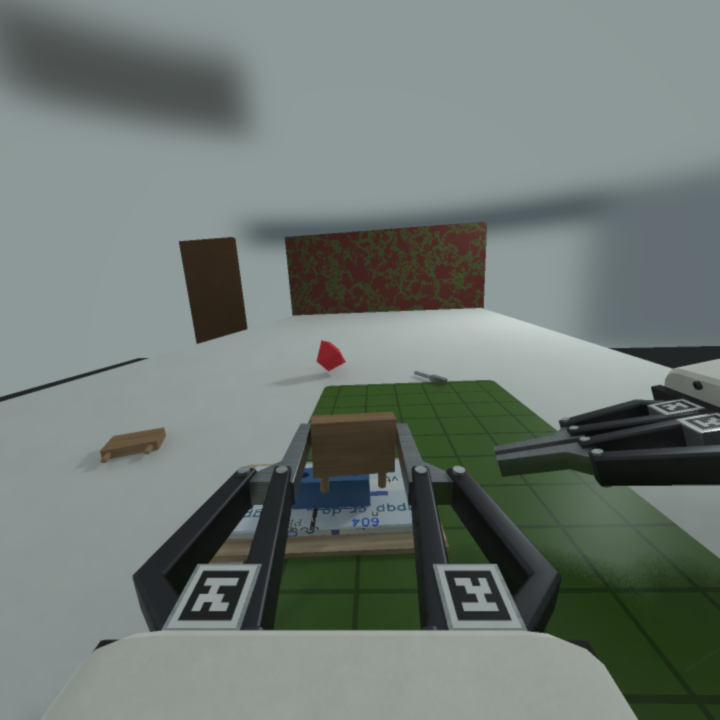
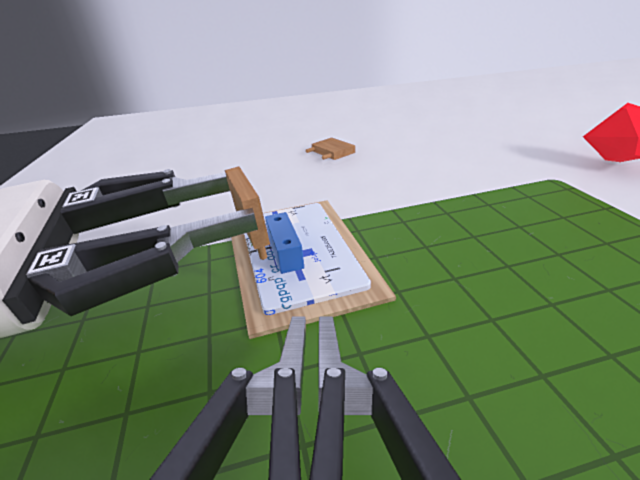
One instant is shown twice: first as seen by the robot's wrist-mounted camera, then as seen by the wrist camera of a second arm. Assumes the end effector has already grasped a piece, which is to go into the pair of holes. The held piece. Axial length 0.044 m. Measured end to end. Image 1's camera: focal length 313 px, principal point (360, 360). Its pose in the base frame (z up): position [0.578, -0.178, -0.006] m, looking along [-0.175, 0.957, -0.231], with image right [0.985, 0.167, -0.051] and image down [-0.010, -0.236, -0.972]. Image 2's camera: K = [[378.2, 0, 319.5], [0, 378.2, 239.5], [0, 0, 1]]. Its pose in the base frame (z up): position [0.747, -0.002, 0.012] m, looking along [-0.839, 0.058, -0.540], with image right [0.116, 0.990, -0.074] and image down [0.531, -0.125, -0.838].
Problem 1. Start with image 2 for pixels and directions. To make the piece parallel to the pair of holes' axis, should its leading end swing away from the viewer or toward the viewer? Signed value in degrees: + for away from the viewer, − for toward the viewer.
-3
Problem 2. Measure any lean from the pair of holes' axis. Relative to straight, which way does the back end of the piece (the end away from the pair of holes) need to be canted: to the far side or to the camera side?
Far side
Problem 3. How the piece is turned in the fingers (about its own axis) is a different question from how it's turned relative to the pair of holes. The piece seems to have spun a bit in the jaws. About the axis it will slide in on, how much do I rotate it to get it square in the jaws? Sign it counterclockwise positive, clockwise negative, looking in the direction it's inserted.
-7°
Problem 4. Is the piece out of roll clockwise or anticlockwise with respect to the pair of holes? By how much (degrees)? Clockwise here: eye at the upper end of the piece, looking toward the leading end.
Anticlockwise, 7°
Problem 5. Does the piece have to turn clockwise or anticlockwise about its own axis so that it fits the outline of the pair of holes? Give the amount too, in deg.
Clockwise, 7°
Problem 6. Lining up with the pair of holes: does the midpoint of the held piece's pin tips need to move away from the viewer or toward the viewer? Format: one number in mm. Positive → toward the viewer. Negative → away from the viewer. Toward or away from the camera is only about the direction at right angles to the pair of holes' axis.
-17
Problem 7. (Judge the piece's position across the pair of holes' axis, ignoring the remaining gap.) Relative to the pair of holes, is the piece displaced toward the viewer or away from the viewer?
Toward the viewer
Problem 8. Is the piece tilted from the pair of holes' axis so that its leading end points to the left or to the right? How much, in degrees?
Right, 2°
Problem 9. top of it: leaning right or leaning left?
left
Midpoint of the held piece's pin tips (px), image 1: (353, 488)
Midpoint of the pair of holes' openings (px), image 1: (330, 473)
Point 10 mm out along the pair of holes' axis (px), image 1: (329, 459)
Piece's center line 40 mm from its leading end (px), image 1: (353, 423)
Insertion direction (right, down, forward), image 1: [0.05, 0.97, 0.23]
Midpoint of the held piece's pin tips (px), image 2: (256, 244)
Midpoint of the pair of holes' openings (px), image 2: (282, 229)
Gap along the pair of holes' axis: 3 mm
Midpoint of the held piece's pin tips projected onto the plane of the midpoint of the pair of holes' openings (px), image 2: (257, 247)
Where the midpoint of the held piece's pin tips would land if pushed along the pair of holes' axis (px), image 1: (354, 492)
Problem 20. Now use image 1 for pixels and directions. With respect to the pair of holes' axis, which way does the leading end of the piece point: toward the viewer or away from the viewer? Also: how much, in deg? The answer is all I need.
Away, 3°
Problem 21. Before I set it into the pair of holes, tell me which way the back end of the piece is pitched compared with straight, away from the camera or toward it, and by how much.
Toward the camera by 3°
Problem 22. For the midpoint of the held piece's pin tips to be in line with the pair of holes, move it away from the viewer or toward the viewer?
Away
